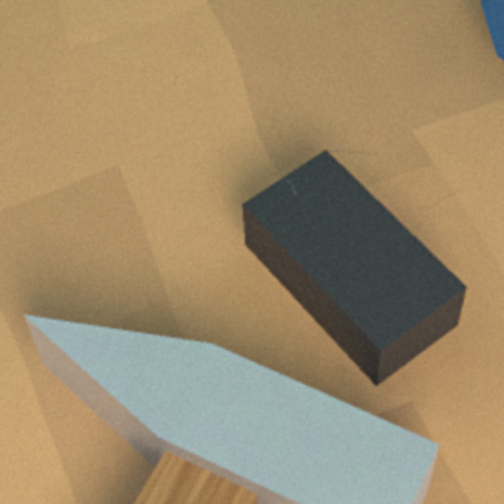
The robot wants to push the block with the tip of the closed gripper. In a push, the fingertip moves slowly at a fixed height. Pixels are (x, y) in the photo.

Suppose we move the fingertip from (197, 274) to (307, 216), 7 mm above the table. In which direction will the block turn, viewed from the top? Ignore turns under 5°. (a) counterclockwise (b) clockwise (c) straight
b
